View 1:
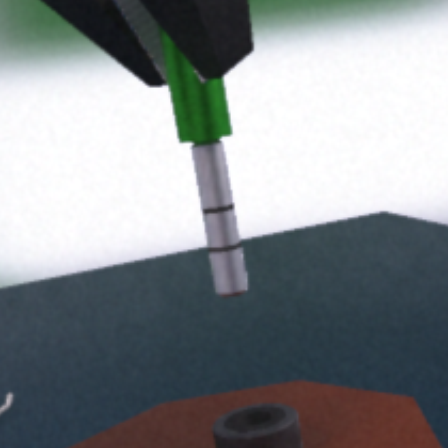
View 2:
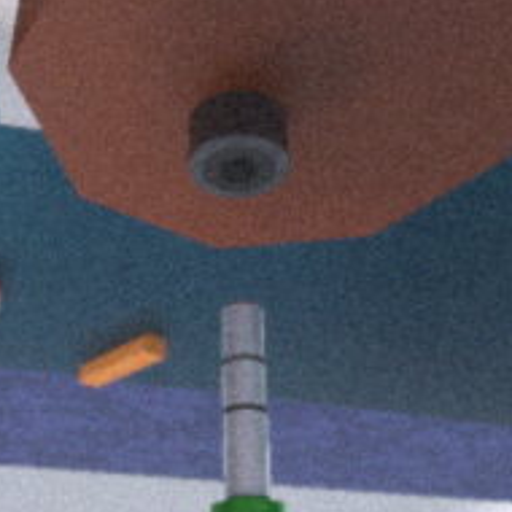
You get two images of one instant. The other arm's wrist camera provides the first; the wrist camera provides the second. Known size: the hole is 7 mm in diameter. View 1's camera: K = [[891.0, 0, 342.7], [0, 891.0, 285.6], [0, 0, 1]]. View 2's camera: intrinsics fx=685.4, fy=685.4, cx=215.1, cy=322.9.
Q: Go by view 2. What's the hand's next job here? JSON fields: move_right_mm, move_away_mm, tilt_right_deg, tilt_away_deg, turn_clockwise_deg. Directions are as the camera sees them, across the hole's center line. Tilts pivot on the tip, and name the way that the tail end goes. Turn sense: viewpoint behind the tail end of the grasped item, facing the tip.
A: {"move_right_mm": 0.0, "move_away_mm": 0.3, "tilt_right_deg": 0, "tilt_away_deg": 0, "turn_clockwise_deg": 0}
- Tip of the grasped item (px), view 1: (232, 294)
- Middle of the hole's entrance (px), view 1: (254, 418)
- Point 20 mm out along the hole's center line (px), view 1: (238, 324)
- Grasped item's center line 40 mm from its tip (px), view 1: (196, 84)
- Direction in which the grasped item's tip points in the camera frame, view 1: [0.14, 0.96, 0.23]
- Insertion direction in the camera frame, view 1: [0.13, 0.96, 0.23]
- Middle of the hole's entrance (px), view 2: (238, 170)
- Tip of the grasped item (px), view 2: (241, 307)
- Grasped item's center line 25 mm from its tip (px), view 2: (246, 468)
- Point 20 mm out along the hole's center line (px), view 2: (241, 273)
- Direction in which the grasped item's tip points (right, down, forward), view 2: [-0.01, -0.91, 0.42]
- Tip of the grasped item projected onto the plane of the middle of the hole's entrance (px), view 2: (238, 169)
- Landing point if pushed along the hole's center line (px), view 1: (253, 419)
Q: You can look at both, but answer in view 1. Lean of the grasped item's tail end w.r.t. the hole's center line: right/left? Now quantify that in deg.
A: 0°
